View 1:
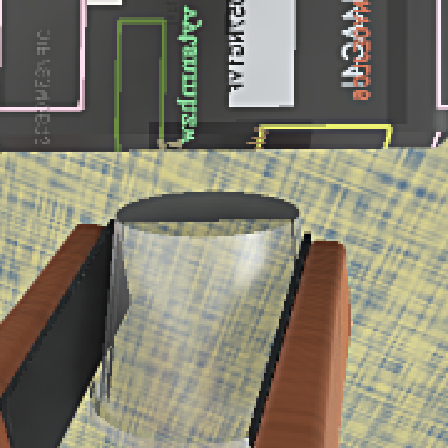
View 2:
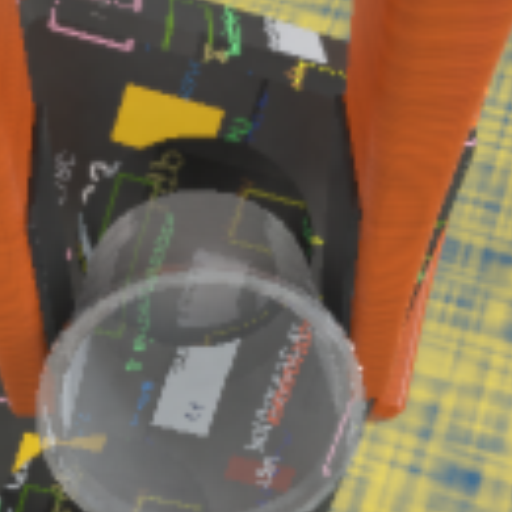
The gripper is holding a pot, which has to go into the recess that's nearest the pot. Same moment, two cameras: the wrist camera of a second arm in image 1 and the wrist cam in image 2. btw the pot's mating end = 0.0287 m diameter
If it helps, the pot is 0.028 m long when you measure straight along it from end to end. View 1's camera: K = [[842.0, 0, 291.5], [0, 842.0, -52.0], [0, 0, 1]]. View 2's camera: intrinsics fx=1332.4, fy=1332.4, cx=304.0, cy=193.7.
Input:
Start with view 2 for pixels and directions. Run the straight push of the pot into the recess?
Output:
Yes. It's lined up and straight, so guide it straight in.
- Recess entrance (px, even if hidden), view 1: [210, 121]
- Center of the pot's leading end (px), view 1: [208, 211]
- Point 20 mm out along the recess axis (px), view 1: [208, 250]
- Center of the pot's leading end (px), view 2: [198, 293]
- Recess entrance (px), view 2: [196, 245]
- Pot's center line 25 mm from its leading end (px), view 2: [202, 400]
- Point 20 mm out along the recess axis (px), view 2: [198, 316]
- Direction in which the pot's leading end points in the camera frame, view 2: [-0.09, -0.40, 0.91]
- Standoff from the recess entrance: 1.4 cm
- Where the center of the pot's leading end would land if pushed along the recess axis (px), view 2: [196, 245]
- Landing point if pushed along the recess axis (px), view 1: [210, 121]
